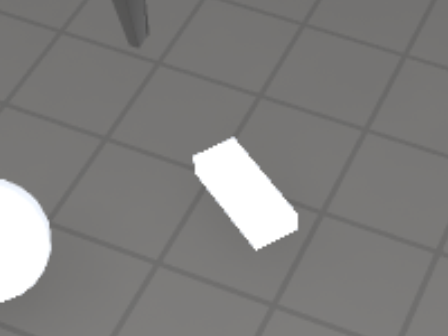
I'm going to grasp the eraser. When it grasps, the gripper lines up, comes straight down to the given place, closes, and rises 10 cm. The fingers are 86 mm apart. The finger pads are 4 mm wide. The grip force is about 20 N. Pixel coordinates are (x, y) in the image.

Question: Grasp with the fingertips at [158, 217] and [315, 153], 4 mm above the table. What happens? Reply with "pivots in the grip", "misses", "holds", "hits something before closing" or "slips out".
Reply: holds
